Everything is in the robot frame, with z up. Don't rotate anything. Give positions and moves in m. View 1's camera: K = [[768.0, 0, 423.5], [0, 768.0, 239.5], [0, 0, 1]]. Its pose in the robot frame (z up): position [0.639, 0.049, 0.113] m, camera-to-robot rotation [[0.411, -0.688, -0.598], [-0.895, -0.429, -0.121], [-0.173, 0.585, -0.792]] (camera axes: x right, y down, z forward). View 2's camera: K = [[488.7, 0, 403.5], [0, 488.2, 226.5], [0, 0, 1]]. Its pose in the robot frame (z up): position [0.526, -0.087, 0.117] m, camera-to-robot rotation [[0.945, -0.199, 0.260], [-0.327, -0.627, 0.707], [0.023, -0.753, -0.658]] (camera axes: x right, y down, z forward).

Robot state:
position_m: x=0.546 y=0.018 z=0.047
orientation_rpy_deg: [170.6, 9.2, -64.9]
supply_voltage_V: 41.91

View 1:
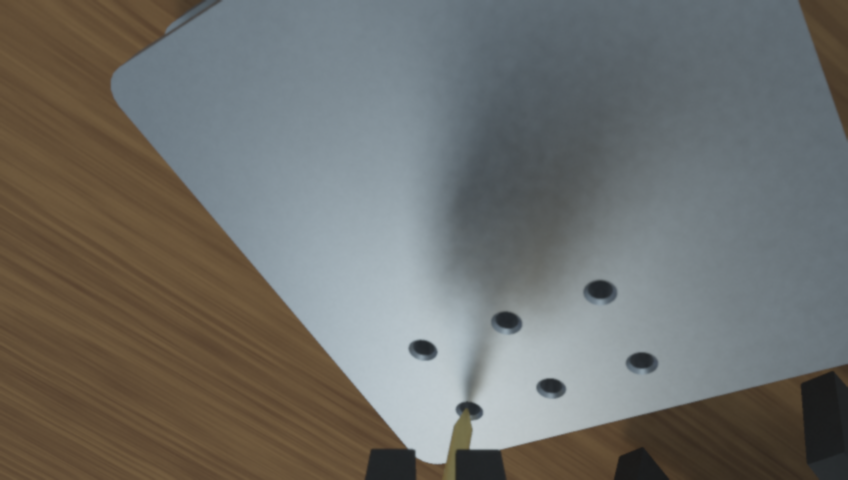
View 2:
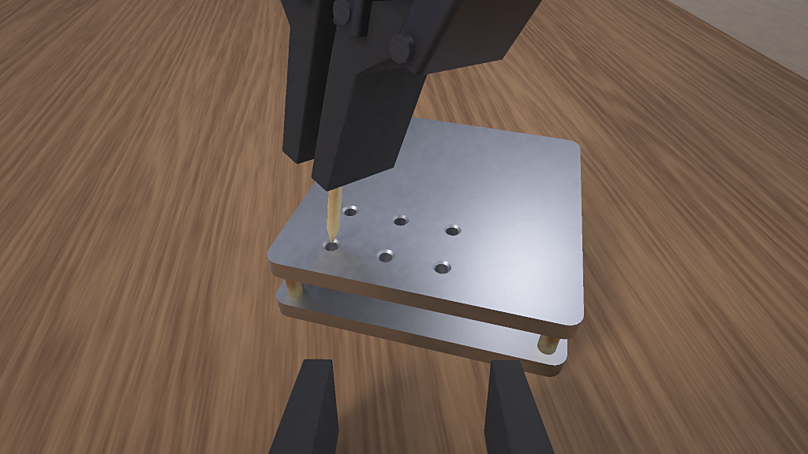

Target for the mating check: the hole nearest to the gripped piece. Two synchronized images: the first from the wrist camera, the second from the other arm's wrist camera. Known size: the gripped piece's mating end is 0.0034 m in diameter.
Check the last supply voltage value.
41.91 V
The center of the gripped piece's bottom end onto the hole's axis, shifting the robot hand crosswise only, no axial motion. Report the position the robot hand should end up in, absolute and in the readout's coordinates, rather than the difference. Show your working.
Now at x=0.546 y=0.018 z=0.047
Move by x=0.000 y=-0.001 z=0.000
x: 0.546 + 0.000 = 0.546
y: 0.018 - 0.001 = 0.017
z: 0.047 + 0.000 = 0.047
So: x=0.546 y=0.017 z=0.047
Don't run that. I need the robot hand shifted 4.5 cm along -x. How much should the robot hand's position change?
x=-0.045 y=0.000 z=0.000
